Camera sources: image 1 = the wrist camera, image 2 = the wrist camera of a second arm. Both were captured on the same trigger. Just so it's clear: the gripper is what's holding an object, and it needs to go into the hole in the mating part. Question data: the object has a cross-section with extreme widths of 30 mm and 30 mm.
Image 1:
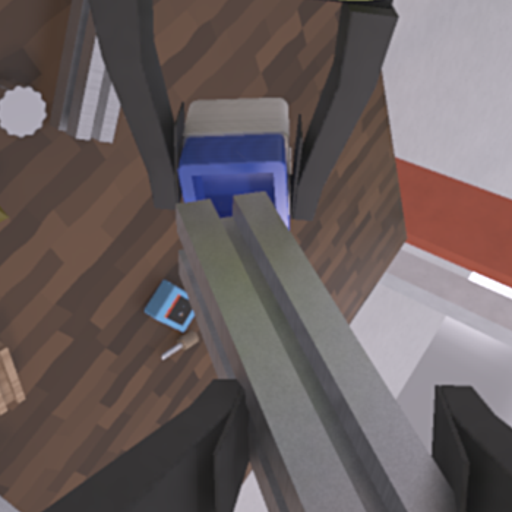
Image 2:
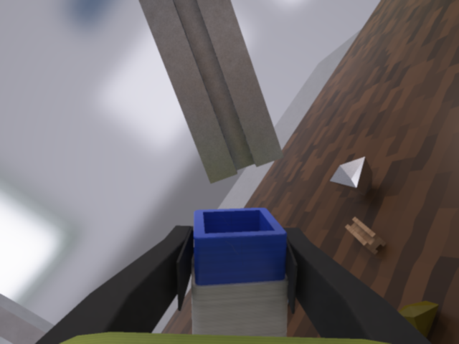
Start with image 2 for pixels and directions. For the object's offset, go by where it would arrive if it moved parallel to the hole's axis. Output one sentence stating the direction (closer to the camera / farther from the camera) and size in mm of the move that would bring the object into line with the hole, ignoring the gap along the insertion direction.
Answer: Move it 9 mm farther from the camera.

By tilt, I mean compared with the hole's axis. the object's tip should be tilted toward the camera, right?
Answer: yes

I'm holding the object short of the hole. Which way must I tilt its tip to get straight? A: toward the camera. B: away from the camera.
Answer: A

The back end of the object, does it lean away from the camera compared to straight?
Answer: No

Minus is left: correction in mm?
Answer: -4 mm

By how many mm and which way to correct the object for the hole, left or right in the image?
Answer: 4 mm left

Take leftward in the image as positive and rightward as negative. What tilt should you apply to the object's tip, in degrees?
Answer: 20°
